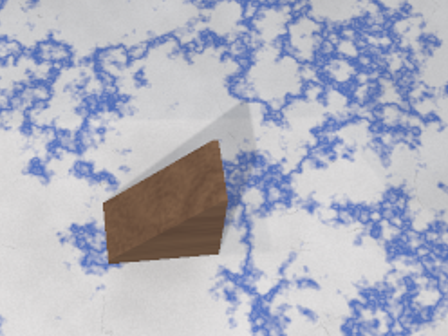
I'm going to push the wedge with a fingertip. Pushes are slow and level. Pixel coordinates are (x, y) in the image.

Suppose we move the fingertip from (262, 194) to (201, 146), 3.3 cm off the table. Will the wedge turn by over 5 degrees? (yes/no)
yes
